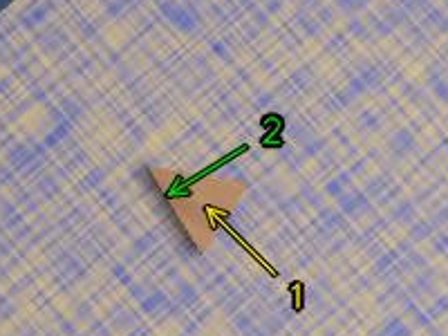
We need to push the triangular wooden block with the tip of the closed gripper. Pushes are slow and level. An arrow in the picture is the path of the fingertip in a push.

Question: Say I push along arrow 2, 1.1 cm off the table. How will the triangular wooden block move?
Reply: It slides, and turns counterclockwise by about 30° (seen from above).
